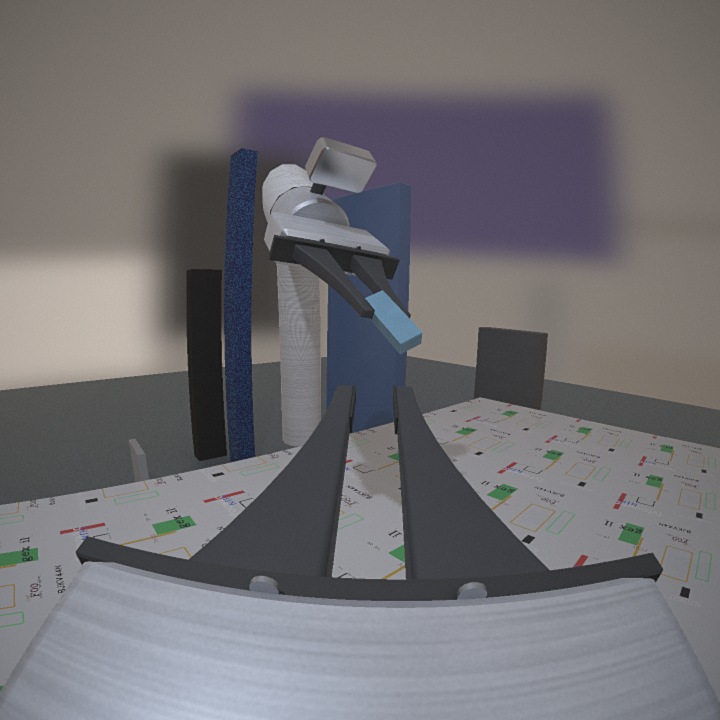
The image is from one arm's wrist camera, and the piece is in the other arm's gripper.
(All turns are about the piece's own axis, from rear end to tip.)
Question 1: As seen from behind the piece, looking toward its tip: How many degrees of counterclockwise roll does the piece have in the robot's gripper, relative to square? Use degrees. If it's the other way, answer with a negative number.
-27.9
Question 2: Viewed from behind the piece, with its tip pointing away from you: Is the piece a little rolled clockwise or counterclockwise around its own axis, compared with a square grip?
clockwise
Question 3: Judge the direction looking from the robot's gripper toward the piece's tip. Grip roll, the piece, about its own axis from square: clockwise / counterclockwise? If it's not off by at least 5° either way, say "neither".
clockwise
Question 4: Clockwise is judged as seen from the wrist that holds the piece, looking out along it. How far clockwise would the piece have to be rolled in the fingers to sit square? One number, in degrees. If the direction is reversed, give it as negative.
-27.9
